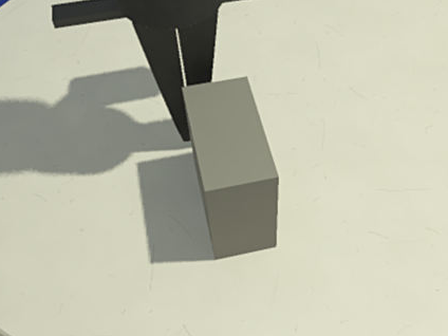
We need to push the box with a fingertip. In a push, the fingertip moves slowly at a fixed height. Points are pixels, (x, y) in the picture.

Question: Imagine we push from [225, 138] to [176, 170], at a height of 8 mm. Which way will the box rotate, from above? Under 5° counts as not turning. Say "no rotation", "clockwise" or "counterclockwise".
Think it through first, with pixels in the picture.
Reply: In the picture, it goes mostly left.
The center of mass is at [230, 169]. Projected to the push's height, it's at [233, 197].
The push's line passes above the center of mass.
Pushing left, above the center of mass, turns it counterclockwise.
Answer: counterclockwise
